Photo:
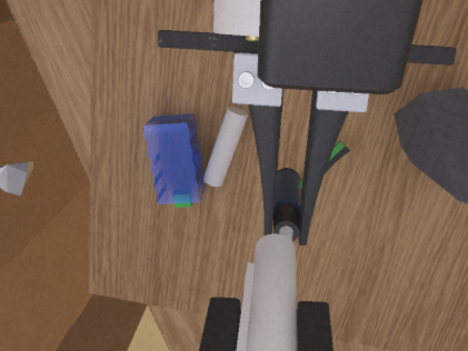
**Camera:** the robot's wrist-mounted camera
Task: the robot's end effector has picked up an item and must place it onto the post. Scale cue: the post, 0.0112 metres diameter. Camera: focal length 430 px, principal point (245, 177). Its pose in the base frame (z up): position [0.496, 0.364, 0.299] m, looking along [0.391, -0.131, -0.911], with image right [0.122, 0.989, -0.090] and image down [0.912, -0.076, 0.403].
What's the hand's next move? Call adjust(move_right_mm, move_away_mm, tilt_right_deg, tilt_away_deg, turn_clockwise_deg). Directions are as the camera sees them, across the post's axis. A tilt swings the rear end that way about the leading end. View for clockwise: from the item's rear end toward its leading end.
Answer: adjust(3.9, -0.1, 0, -8, 0)
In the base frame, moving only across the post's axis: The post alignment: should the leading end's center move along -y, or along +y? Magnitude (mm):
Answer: 3.8 mm +y
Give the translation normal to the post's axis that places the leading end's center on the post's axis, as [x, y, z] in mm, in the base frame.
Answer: [0.4, 3.8, 0.0]
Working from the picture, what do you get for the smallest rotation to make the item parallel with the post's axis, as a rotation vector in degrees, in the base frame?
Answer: [-1, -8, 0]
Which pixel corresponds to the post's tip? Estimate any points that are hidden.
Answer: (286, 246)
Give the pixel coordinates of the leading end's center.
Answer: (275, 249)
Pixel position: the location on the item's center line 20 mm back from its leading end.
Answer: (273, 288)
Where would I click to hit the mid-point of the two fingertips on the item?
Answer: (268, 311)
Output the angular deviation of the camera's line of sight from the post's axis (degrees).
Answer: 31.4
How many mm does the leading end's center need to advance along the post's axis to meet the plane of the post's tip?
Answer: 2.3 mm
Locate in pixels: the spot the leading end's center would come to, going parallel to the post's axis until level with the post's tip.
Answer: (275, 246)
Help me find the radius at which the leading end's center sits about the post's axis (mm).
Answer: 3.9
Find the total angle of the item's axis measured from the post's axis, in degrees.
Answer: 7.6
